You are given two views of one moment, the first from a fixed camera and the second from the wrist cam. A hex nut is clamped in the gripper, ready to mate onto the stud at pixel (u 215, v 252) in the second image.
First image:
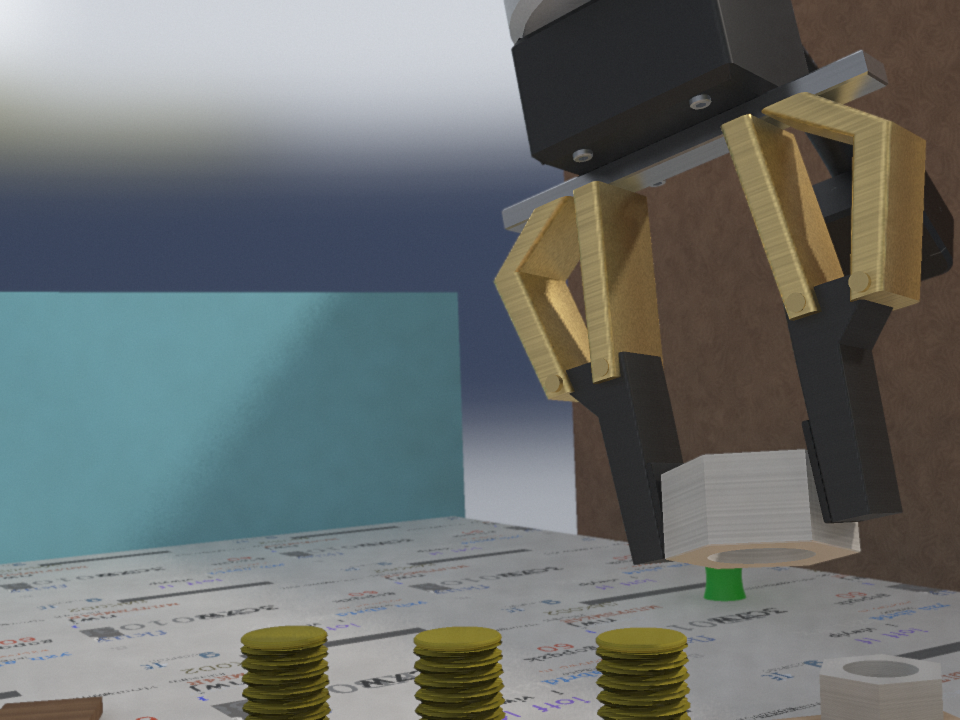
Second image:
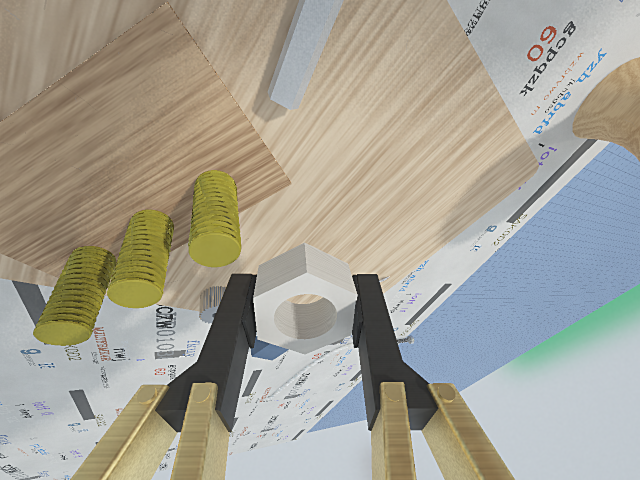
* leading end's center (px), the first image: (761, 556)
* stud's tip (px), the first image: (641, 636)
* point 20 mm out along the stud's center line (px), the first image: (638, 556)
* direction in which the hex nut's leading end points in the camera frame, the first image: [0.01, 0.96, -0.29]
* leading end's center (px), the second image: (303, 284)
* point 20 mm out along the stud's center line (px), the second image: (215, 286)
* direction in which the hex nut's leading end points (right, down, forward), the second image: [-0.10, -0.52, 0.85]
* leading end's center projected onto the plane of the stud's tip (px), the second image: (294, 247)
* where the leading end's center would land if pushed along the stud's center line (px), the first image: (765, 656)

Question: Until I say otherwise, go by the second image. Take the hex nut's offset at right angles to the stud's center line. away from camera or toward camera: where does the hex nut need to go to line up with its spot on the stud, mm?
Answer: toward camera, 4.0 mm

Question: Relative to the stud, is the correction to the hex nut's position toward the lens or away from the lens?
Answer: Toward the lens

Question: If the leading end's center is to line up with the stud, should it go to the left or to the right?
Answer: left

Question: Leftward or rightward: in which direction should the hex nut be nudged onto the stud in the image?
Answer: Leftward

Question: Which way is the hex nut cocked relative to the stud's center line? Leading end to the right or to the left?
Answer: right

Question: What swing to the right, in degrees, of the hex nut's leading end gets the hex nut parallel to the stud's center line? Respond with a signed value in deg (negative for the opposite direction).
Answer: -10

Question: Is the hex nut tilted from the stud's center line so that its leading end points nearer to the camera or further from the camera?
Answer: further

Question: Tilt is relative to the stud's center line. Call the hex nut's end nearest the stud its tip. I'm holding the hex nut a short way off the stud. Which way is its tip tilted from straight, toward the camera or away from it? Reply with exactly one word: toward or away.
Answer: away

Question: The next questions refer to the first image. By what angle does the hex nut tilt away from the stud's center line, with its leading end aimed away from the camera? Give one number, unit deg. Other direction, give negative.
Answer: -17

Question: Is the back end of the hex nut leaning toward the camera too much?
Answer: No
